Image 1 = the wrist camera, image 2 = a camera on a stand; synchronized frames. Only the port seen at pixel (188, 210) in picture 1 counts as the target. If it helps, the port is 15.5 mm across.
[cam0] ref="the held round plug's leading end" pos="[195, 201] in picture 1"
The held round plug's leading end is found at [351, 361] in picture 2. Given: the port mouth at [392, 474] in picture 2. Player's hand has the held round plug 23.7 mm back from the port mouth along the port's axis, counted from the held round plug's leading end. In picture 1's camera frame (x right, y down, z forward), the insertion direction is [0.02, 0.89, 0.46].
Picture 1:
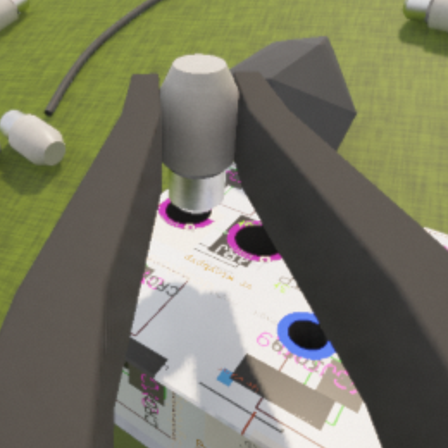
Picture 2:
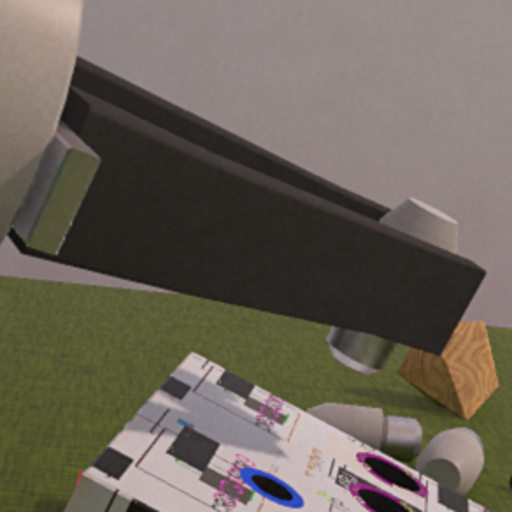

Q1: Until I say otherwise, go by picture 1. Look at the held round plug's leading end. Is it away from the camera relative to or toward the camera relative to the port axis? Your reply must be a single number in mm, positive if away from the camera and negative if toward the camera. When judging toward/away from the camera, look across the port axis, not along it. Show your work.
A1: Picture 1: tip at [195, 201], port at [188, 210]
Picture 2: tip at [351, 361], port at [392, 474]
Let g be the gap along the axis, d the offset away from picture 1's camera, and s the offset to the right in picture 1
s ≈ 2.1 mm
In picture 1 it looks 2.6 mm out along the axis: 0.81 g + 0.59 d = 2.6
In picture 2 it looks -20.7 mm across the axis (right is positive): 0.78 d + 0.62 s = -20.7
Solving: g = 23.8 mm, d = -28.2 mm
Final answer: -28.2

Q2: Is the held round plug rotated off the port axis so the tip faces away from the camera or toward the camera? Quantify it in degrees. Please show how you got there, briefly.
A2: If it were straight, the held round plug would be seen about 55° from end-on
It's seen about 55° from end-on
Its rear end leans 55 - 55 = 0°
Final answer: 0°
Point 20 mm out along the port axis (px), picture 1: [189, 159]
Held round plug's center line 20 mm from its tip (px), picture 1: [197, 135]
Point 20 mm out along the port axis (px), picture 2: [431, 404]
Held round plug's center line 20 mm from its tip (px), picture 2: [392, 285]
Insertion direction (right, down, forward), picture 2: [-0.45, 0.86, 0.25]
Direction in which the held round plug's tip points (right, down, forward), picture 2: [-0.45, 0.86, 0.25]
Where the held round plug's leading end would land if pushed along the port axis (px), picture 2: [303, 448]
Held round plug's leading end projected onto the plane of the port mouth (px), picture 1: [193, 269]
